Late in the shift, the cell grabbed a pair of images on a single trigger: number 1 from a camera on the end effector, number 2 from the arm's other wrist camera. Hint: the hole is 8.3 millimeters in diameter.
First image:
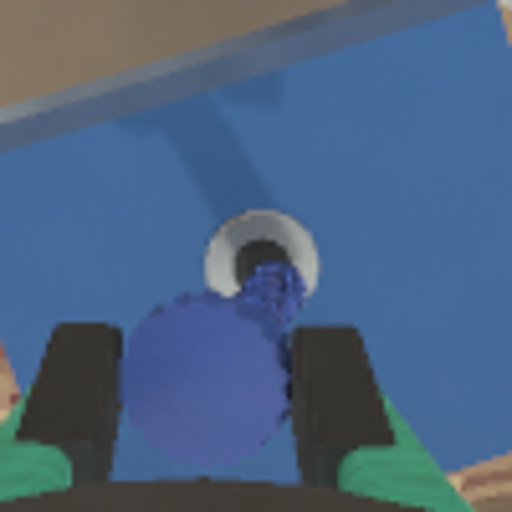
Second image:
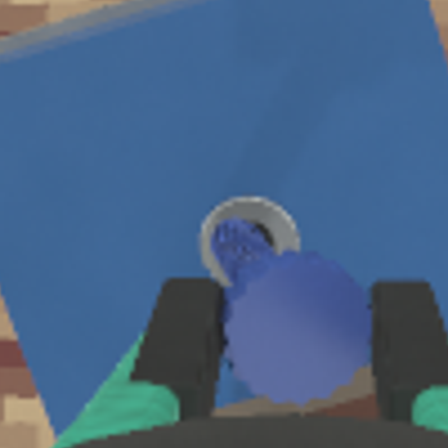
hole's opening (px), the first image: (262, 267)
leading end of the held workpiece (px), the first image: (278, 287)
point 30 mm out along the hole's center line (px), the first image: (270, 332)
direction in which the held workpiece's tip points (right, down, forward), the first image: [0.23, 0.01, 0.97]
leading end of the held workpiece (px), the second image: (234, 241)
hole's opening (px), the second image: (249, 246)
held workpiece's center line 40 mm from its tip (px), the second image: (294, 326)
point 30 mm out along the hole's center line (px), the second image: (240, 304)
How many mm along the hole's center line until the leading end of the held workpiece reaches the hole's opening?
Unclear from this far: probably 0 to 13 mm. A closer look would settle it.
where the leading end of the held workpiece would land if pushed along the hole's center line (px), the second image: (235, 234)
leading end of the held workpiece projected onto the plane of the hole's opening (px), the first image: (277, 280)
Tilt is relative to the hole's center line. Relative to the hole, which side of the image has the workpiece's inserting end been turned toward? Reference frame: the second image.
Left
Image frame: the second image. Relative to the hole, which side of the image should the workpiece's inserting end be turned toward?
Right
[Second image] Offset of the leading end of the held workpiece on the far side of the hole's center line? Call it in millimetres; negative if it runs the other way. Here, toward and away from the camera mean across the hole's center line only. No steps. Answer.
-1.4
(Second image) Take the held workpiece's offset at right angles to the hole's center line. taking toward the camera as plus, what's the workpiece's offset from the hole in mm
+1.4 mm
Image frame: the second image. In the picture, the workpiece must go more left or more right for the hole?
More right
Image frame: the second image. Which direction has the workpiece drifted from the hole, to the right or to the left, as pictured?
It has drifted to the left.
